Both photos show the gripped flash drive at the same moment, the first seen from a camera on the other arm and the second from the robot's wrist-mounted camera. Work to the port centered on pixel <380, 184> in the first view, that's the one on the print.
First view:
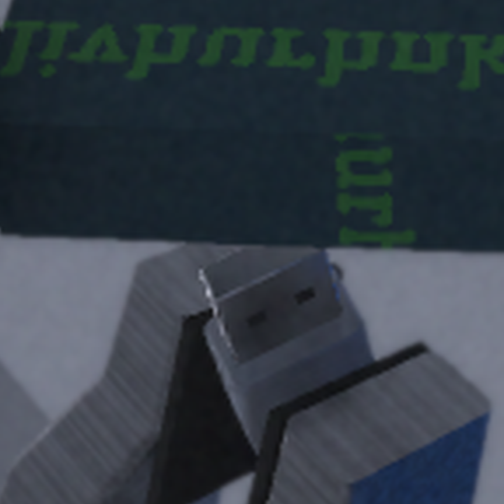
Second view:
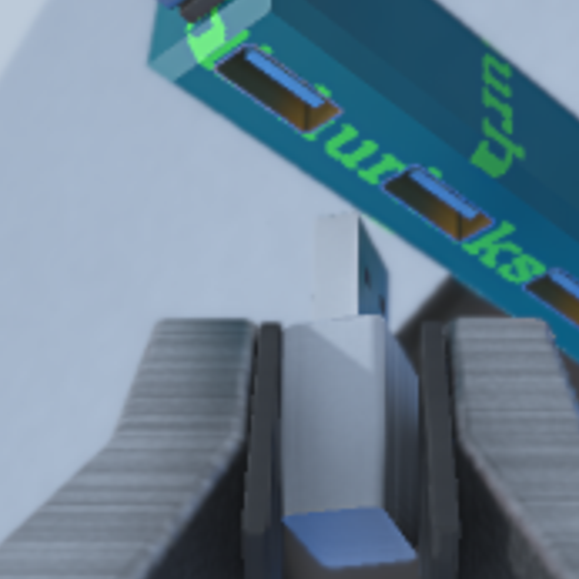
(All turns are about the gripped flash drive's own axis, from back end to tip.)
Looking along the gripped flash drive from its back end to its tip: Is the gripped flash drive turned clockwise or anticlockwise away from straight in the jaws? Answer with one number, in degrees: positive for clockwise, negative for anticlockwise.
-16

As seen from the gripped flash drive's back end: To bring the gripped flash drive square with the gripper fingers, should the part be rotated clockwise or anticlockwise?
clockwise

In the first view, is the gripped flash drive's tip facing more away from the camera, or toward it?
toward
